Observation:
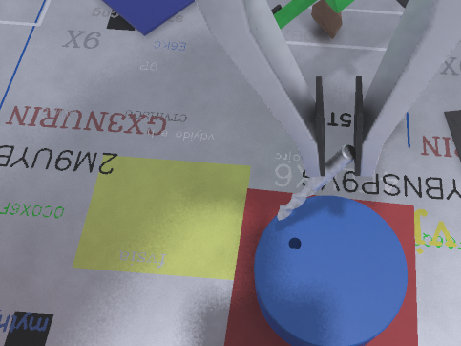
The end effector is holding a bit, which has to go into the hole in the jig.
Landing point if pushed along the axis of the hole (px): (279, 239)
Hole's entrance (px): (294, 243)
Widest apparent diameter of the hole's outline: 13 px
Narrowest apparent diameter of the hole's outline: 12 px
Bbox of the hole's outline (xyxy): [288, 237, 301, 249]

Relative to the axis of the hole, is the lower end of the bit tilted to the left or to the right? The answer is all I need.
Left

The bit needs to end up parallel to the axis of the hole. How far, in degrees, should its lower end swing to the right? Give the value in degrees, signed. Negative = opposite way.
20
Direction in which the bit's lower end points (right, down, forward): [-0.36, 0.44, 0.82]
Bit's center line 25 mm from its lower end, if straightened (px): (281, 193)
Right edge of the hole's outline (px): (301, 244)
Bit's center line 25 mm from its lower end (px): (300, 195)
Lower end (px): (280, 214)

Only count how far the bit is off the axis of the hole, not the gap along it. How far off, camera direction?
1 mm too far from the camera.

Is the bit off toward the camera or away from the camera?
away from the camera
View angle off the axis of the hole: 18°
